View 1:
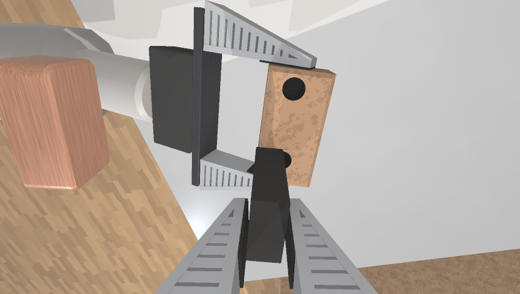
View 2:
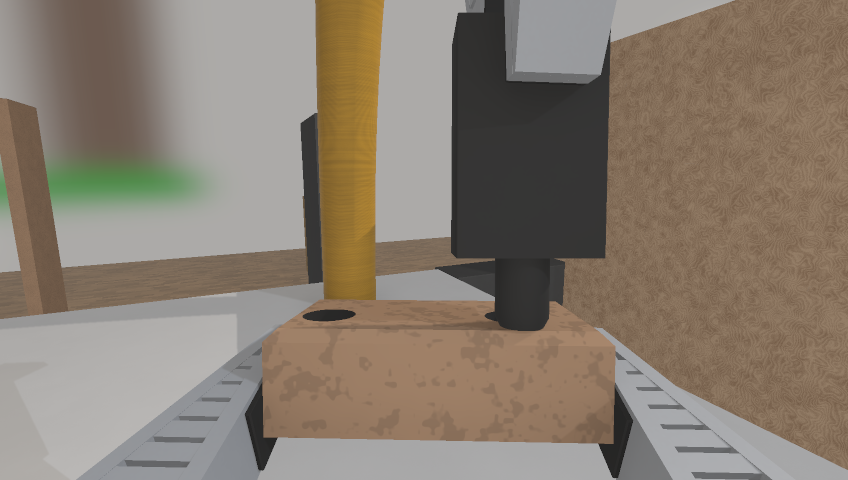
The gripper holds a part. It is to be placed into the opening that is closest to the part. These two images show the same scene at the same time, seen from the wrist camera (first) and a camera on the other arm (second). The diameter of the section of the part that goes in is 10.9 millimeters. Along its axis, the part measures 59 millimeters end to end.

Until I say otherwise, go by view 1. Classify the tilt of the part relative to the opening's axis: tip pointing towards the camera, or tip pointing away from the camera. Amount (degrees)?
0 degrees
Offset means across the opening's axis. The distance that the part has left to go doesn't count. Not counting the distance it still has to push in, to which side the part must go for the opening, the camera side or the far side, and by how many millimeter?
To the far side, 1 mm.
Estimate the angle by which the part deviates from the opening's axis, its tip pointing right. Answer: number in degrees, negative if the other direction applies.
0
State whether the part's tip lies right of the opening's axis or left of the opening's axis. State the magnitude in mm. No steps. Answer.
8 mm left
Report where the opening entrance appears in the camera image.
(281, 160)
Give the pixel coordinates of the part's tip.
(267, 159)
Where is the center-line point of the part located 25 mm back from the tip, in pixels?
(266, 183)
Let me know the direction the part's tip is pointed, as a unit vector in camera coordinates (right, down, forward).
[0.03, -0.41, 0.91]
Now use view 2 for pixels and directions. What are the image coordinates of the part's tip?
(521, 325)
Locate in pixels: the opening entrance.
(511, 316)
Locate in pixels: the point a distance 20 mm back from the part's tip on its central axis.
(522, 227)
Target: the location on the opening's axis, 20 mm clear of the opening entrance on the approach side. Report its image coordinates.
(512, 227)
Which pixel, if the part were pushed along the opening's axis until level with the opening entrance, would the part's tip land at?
(521, 326)
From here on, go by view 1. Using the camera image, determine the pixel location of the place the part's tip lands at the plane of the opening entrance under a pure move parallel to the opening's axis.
(267, 159)
